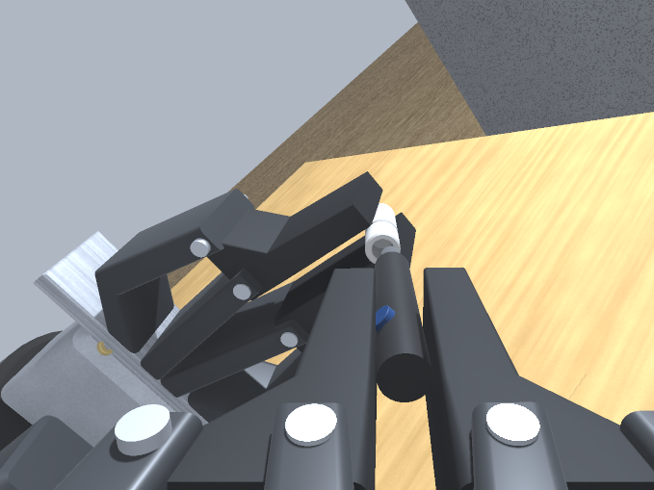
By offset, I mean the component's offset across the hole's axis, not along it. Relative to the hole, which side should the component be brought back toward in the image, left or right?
Left
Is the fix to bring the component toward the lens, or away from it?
Toward the lens, 1.1 mm.
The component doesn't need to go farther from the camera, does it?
No, it doesn't.
